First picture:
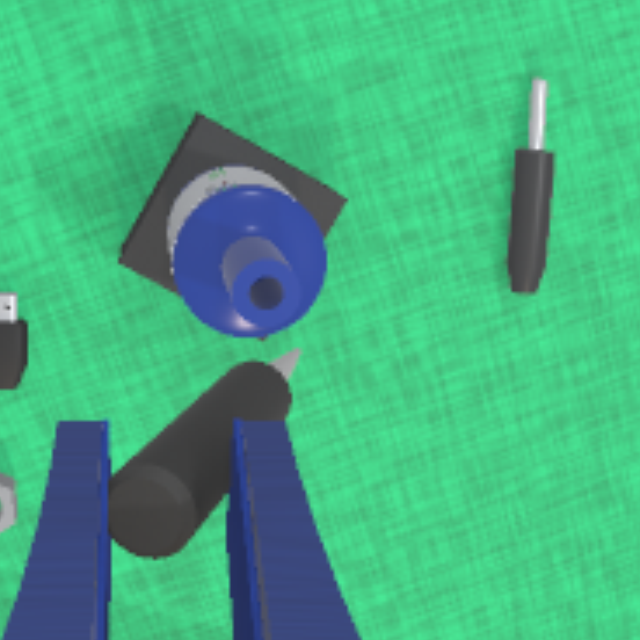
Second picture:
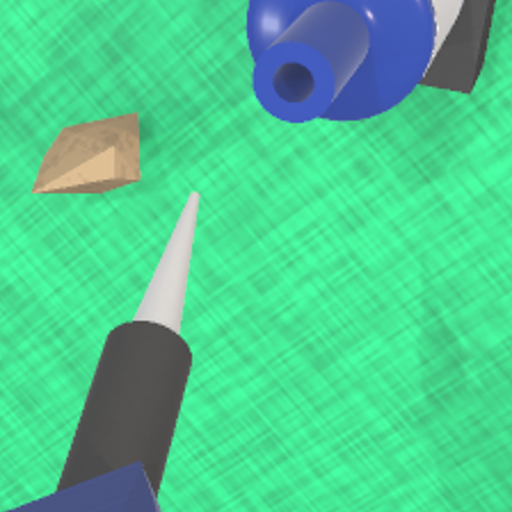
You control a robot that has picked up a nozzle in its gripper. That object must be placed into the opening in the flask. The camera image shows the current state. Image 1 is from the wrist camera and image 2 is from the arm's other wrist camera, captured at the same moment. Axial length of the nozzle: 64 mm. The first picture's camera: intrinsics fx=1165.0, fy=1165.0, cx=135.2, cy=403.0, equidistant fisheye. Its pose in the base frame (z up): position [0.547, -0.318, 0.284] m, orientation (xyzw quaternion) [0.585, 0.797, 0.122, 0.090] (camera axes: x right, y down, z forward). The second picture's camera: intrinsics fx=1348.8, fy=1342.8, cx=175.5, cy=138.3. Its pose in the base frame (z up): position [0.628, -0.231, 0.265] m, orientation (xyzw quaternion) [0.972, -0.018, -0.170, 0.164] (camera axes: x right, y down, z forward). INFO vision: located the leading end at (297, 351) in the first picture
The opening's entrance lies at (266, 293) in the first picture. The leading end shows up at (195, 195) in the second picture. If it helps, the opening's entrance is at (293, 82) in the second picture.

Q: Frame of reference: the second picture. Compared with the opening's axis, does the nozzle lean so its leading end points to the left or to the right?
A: Left

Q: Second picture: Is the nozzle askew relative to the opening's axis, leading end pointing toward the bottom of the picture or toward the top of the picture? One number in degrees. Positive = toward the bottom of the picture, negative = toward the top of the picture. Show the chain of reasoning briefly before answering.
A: Leading end at (195, 195)
30 mm back along its center line: (135, 396)
If it were straight, that would be at (94, 311)
The difference has a component of 88.1 px toward the bottom of the picture
At about 9.3 px/mm, that's 88.1 / 9.3 = 9.5 mm
Its rear end leans asin(9.5 / 30) = 18° that way, so its leading end points toward the top of the picture
So: -18
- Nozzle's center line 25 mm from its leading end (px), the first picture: (253, 399)
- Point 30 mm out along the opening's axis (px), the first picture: (288, 335)
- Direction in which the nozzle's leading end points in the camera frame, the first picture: [0.33, -0.26, 0.91]
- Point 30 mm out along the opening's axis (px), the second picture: (232, 153)
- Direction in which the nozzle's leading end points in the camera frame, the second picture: [0.20, -0.61, 0.76]
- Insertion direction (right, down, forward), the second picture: [0.32, -0.32, 0.89]
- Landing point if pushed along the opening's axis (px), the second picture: (288, 86)
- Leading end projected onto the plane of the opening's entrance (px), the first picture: (264, 288)
